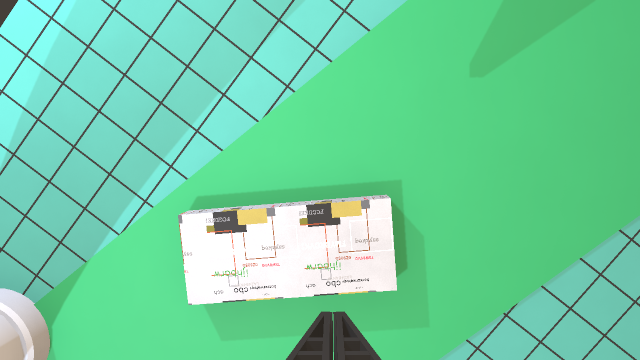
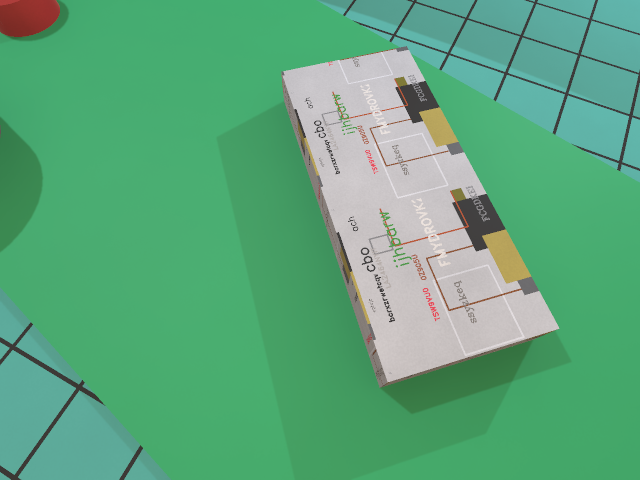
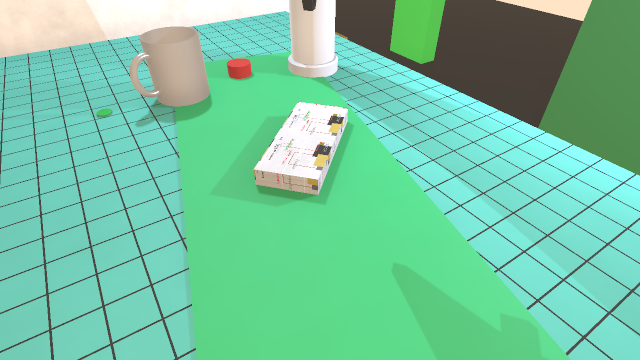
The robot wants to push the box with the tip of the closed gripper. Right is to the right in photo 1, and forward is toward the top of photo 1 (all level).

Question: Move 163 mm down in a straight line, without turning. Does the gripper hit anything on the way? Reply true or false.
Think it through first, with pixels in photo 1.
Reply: Path of the gripper's tip: (333, 323) to (331, 225)
Height above the table: 175 mm to 12 mm
After 154 mm, a finger hits the box at (330, 233).
Answer: true
